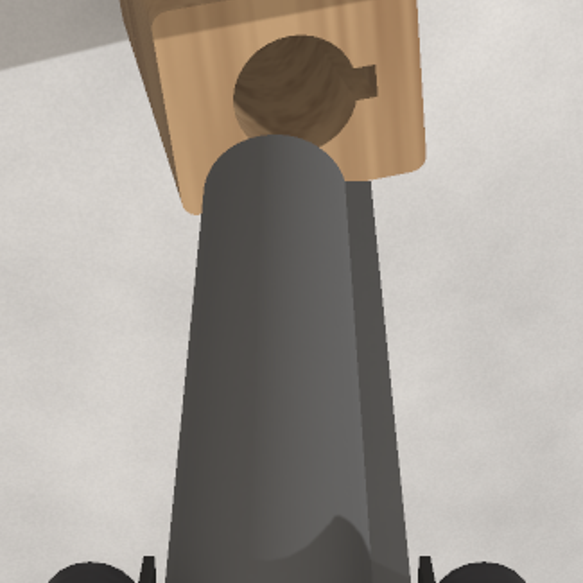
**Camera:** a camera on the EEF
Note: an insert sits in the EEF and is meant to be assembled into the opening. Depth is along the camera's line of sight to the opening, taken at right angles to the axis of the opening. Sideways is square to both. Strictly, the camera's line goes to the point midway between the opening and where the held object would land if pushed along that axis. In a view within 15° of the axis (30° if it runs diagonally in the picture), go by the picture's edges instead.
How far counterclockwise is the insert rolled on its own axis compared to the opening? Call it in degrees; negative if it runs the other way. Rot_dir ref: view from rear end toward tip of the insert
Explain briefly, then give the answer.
Across its tip, its midline runs from x=191, y=197 to x=358, y=197
Matched to the opening, that would run from x=192, y=204 to x=358, y=190
So it's rolled about 6° clockwise
Answer: -6

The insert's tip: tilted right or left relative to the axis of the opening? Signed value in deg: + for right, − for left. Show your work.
Tip at x=275, y=197
50 mm back along its center line: x=271, y=501
If it were straight, that would be at x=393, y=456
The difference has a component of 130.6 px left
At about 11.47 px/mm, that's 130.6 / 11.47 = 11.4 mm
Its rear end leans asin(11.4 / 50) = 13° that way, so its tip points right
Answer: 13

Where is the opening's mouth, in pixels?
x=296, y=96

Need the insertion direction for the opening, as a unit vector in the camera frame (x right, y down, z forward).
[-0.21, -0.50, 0.84]

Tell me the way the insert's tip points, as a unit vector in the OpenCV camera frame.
[0.00, -0.58, 0.82]

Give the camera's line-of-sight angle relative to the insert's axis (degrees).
32°

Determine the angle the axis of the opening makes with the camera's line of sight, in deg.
26°

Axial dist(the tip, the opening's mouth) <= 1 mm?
No

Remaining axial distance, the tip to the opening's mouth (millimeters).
26.7 mm

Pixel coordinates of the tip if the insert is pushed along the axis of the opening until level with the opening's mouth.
x=235, y=109

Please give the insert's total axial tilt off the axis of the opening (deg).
13°
